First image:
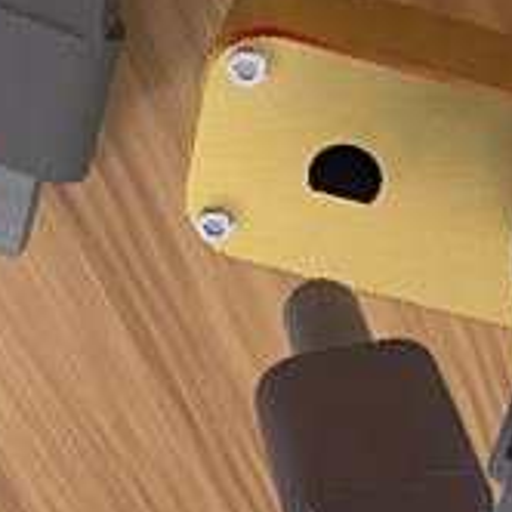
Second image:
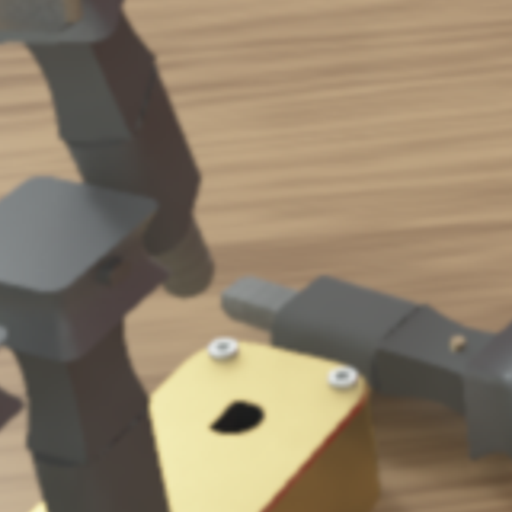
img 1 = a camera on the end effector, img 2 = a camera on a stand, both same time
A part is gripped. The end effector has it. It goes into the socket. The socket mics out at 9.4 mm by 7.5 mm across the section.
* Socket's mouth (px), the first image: (344, 178)
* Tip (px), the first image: (317, 304)
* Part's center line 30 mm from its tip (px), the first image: (375, 470)
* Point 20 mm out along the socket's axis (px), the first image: (332, 252)
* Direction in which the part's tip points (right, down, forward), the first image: [-0.27, -0.63, 0.73]
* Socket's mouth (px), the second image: (235, 417)
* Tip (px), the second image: (189, 280)
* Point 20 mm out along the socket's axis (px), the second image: (217, 314)
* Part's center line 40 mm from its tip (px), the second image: (104, 88)
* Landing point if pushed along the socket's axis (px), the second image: (212, 410)
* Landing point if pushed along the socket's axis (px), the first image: (334, 206)
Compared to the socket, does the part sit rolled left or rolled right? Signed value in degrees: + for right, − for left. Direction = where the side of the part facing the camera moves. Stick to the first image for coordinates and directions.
-17
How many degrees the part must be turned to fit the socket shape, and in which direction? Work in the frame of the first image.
17° clockwise
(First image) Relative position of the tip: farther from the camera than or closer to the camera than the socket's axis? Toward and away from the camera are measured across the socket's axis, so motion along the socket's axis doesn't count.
Farther
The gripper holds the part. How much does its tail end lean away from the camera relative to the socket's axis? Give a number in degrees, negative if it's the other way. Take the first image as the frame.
1
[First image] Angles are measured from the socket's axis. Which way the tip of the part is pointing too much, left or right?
It points too much to the left.
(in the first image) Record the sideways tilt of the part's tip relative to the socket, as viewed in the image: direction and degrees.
Left, 17°
